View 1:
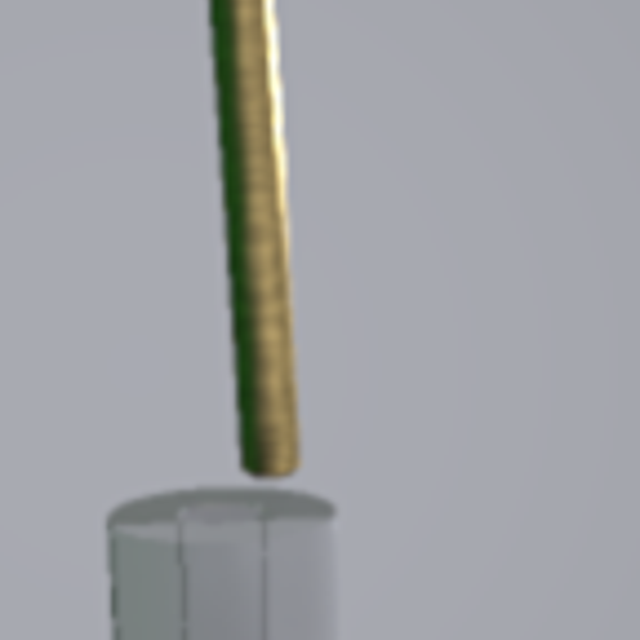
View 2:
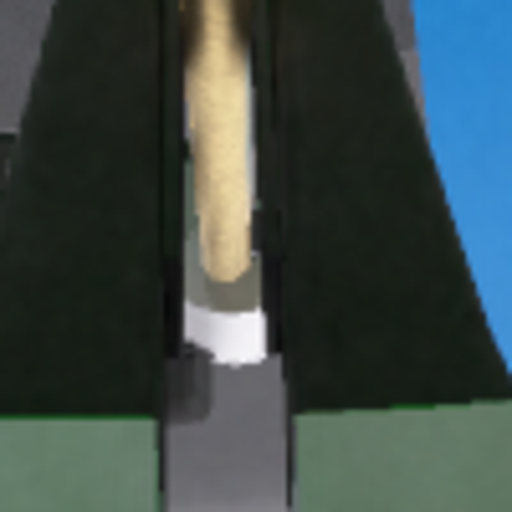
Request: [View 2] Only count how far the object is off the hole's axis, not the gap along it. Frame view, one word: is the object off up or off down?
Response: down
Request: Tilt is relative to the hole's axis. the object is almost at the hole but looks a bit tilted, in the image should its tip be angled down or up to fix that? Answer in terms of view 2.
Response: its tip should be angled up.
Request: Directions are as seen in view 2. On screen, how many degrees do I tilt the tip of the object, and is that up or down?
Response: 2°, up
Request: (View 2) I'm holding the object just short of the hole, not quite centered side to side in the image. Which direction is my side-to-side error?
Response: Leftward.
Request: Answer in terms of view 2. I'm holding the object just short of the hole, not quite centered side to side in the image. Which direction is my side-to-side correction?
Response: Rightward.
